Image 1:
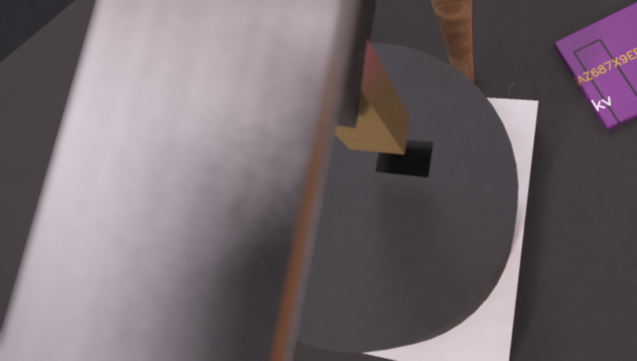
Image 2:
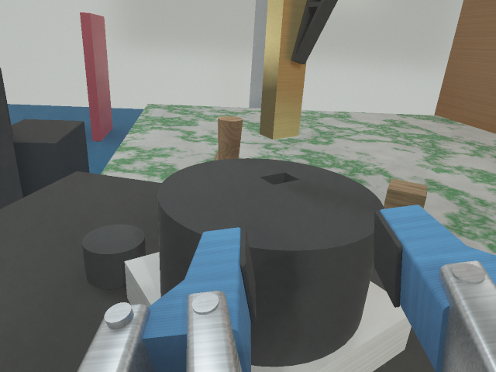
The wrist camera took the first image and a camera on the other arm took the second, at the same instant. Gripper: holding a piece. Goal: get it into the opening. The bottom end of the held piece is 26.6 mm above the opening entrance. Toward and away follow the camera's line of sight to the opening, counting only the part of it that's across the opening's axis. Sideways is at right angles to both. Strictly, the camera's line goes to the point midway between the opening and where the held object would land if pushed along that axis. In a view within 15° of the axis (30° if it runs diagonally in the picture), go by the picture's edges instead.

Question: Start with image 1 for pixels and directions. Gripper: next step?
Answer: Move the piece 3.1 mm to the right and 2.2 mm toward the viewer. Then slide it straight in.

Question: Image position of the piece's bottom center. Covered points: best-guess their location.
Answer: (379, 134)

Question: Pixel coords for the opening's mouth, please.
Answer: (404, 157)

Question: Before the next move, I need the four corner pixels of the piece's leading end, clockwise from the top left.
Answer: (355, 114), (410, 118), (404, 154), (349, 149)

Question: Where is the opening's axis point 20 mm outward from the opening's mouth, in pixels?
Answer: (394, 140)

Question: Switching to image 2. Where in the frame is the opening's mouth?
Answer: (279, 178)

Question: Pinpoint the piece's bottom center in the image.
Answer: (279, 134)

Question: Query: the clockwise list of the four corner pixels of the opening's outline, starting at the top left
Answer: (259, 177), (284, 172), (299, 179), (273, 184)

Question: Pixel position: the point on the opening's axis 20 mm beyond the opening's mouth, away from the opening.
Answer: (282, 145)

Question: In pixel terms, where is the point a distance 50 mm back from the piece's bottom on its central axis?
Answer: (287, 38)

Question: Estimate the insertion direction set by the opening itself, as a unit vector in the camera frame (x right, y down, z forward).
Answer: [-0.06, 0.93, 0.37]

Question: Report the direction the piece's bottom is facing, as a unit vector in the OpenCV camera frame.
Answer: [-0.05, 0.92, 0.39]

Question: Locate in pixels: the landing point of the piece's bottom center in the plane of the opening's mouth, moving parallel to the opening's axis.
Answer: (274, 179)

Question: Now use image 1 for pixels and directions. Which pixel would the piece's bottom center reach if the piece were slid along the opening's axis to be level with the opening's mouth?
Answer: (393, 156)

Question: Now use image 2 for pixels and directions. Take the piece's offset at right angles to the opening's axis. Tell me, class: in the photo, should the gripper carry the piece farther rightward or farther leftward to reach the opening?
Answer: It should carry it farther rightward.

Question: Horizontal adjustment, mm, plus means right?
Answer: 2.8 mm

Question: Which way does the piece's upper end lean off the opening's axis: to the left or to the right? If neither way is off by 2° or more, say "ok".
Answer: ok

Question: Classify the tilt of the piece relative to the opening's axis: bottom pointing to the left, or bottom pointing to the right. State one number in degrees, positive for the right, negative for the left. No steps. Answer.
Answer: 1
